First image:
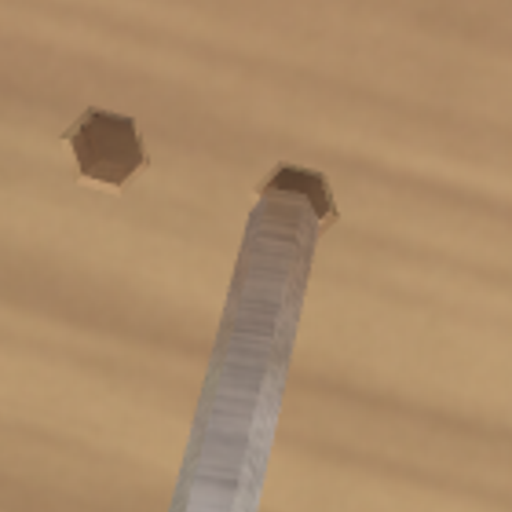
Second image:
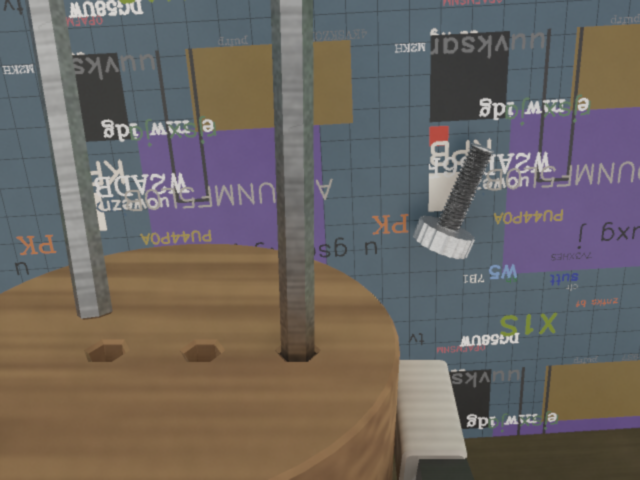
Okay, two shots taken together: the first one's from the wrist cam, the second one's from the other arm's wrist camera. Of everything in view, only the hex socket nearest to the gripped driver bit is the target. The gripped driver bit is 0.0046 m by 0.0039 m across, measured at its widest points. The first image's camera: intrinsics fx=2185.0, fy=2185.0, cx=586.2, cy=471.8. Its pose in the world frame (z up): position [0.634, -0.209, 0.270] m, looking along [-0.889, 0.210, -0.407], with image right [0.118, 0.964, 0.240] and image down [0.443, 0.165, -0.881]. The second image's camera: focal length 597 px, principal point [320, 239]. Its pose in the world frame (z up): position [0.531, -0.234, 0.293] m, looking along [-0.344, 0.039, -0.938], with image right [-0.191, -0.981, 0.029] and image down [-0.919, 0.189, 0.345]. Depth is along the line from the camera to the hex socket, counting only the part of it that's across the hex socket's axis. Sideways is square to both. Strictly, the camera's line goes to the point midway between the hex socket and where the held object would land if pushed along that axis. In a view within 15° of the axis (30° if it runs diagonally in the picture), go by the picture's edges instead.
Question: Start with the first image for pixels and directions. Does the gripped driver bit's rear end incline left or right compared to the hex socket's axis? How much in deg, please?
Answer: right, 2 degrees

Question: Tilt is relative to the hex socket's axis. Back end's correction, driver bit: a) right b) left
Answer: b

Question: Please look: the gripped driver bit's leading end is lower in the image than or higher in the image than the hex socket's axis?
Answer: higher

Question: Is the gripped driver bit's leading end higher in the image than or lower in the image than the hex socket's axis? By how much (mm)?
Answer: higher, 0.9 mm

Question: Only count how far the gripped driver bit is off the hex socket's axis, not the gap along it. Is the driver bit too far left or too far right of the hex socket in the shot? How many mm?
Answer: Right, 0.6 mm

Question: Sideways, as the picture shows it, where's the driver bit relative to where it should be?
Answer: Too far right

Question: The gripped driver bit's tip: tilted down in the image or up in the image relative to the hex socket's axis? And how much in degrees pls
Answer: up, 17 degrees

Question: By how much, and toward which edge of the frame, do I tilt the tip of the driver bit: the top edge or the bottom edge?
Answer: 17° toward the bottom edge

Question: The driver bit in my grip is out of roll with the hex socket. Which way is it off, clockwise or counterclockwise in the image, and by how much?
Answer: Counterclockwise, by 5°.

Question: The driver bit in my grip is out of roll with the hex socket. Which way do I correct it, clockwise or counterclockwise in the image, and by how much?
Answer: Clockwise, by 5°.
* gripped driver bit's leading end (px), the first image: [285, 215]
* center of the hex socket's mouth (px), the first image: [293, 205]
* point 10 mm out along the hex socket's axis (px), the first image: [264, 245]
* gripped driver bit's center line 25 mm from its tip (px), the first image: [227, 453]
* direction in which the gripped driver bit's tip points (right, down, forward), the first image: [0.02, -0.62, 0.79]
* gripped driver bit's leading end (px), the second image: [95, 315]
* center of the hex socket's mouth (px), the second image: [106, 350]
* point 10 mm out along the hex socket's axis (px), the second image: [96, 284]
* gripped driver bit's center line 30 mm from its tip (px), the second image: [57, 80]
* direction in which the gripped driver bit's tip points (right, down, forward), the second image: [0.11, 0.99, 0.12]
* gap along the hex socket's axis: 6.0 mm
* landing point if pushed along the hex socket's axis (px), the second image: [101, 354]
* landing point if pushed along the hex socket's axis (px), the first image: [302, 192]
